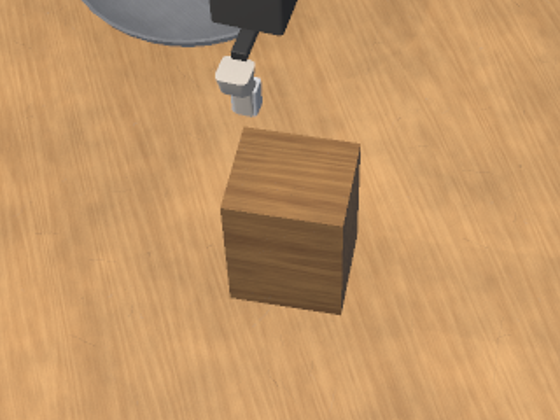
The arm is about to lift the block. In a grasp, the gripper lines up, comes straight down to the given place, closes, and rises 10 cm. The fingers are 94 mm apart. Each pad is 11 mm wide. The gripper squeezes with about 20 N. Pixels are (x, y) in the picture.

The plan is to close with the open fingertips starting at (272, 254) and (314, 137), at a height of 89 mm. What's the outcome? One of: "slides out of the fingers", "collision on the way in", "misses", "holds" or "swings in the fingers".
holds
